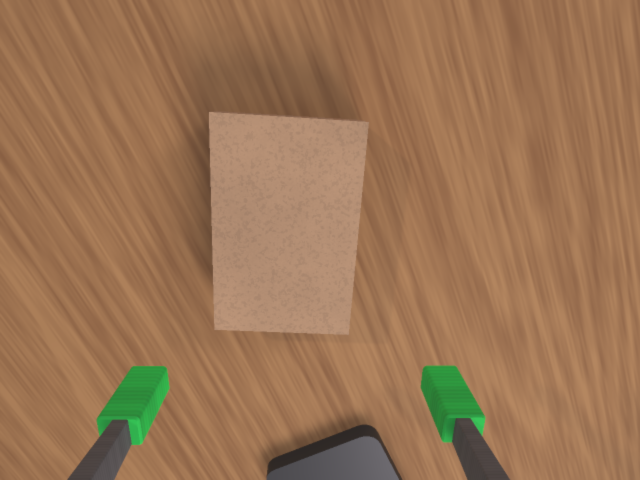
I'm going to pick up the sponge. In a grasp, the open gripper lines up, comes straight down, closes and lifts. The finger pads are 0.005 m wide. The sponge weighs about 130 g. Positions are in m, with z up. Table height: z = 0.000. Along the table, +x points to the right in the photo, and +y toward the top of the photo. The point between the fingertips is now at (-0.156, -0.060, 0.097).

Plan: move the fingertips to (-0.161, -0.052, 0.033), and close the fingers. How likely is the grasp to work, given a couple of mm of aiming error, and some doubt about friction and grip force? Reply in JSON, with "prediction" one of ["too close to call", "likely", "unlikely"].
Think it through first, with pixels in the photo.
Open fingertips: (205, 262) and (369, 263)
Their height above the table: 0.033 m
Way in: clear.
Between the pads: nothing. They close 0.006 m short of it.
Answer: {"prediction": "unlikely"}

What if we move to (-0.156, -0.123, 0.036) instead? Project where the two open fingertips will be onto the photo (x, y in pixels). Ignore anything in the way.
(228, 405) and (375, 405)

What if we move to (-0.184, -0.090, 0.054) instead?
(142, 370) and (316, 370)
